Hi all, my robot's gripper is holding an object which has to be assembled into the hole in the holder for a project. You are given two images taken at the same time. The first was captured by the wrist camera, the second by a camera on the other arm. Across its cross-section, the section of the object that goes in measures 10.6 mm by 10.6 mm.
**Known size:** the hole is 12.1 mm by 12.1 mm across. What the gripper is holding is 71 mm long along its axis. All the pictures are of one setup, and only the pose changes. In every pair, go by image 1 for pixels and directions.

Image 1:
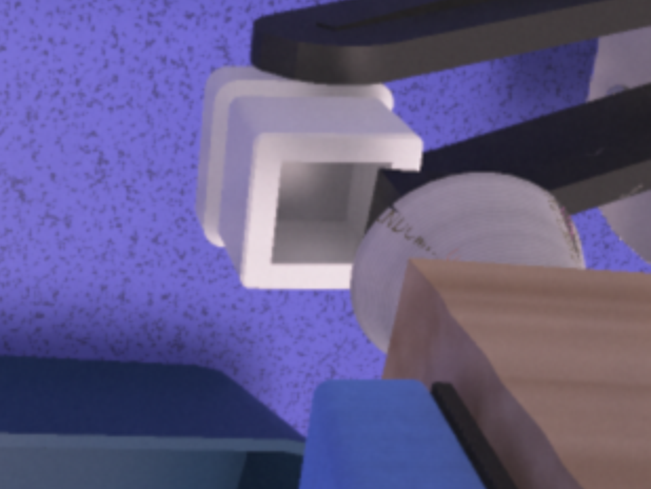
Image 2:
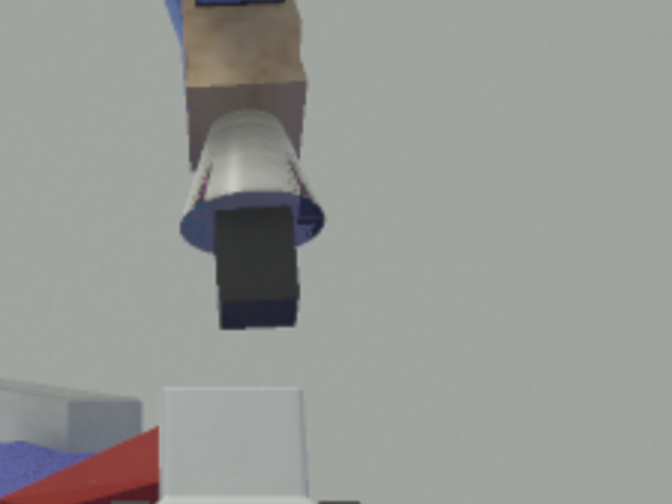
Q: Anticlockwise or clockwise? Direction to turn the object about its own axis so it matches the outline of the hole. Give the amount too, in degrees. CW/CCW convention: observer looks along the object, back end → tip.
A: anticlockwise, 3 degrees

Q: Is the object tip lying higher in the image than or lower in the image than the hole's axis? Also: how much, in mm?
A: higher, 4.0 mm

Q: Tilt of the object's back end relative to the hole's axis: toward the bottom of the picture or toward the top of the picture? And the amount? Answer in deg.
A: down, 2 degrees

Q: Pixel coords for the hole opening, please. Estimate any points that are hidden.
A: [330, 214]

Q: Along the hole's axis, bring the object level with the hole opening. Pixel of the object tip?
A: [384, 180]

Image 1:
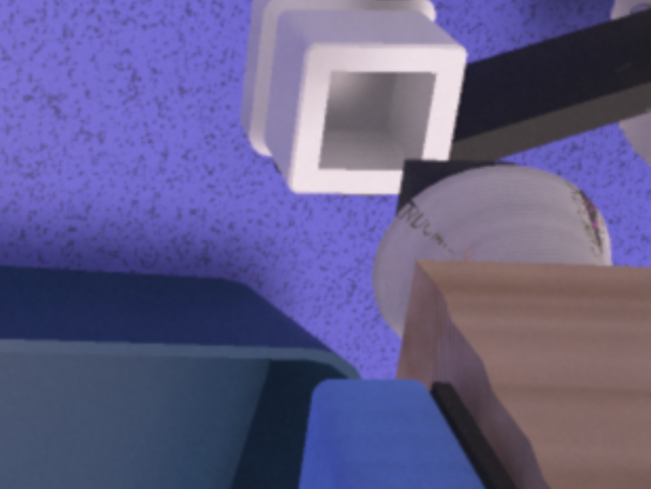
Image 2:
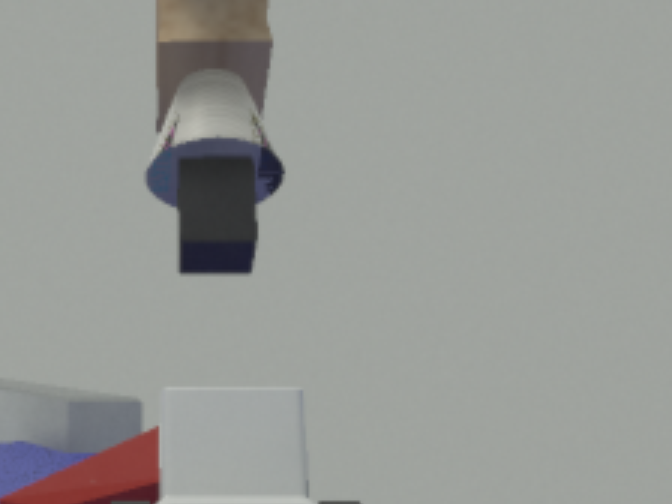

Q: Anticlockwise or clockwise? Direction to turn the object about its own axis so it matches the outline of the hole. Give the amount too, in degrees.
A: 0 degrees

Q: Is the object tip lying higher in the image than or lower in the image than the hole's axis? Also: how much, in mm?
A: lower, 1.0 mm

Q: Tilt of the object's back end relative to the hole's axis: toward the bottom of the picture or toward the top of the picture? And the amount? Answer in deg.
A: 0 degrees

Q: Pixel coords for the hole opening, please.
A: [376, 121]

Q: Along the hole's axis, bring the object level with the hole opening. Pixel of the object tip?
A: [385, 130]
